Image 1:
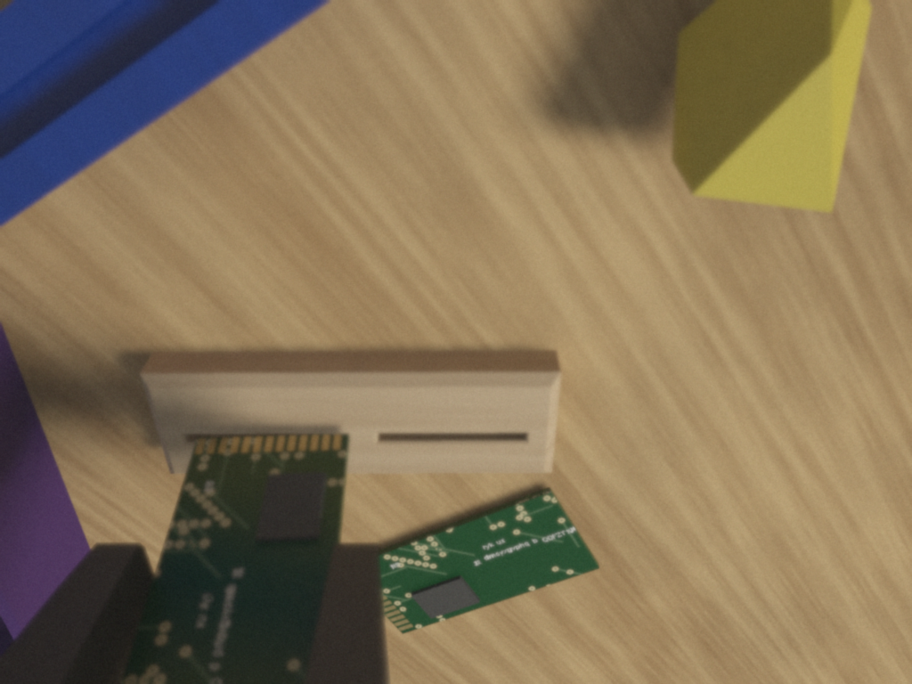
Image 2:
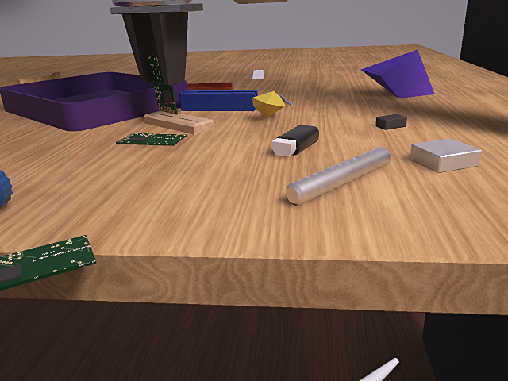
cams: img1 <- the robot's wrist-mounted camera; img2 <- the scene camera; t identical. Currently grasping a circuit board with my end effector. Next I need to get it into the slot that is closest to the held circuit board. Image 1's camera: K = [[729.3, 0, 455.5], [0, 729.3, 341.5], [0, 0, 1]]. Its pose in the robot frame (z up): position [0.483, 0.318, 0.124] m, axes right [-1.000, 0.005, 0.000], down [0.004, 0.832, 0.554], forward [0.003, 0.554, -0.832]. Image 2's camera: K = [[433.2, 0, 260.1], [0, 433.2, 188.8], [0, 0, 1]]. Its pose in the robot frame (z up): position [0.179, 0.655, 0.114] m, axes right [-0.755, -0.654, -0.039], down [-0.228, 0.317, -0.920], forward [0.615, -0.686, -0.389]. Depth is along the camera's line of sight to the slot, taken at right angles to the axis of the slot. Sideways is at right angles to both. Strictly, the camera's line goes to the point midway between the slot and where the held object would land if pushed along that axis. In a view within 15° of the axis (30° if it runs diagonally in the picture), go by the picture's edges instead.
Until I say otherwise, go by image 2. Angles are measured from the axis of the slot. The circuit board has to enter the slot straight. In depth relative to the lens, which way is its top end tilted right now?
Toward the lens
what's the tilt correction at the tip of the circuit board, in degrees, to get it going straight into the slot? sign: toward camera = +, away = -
+6°
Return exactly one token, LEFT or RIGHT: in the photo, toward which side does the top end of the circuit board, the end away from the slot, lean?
LEFT
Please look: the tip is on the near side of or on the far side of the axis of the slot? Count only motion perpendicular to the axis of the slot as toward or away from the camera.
near side
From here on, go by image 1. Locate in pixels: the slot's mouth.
(258, 439)
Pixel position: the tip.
(274, 437)
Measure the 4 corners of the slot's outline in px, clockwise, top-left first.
(183, 435), (332, 434), (333, 443), (185, 443)
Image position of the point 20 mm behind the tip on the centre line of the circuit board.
(255, 530)
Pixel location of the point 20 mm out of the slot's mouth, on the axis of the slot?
(231, 521)
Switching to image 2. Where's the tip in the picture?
(168, 112)
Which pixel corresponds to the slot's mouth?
(164, 114)
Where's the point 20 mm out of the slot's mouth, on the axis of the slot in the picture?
(161, 93)
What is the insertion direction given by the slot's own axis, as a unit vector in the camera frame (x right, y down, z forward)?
[0.04, 0.92, 0.39]
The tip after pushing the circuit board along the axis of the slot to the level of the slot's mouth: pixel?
(168, 114)
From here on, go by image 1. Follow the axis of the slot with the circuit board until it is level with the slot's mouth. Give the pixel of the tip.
(276, 429)
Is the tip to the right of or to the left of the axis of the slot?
right
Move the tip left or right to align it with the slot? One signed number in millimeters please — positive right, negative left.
-3
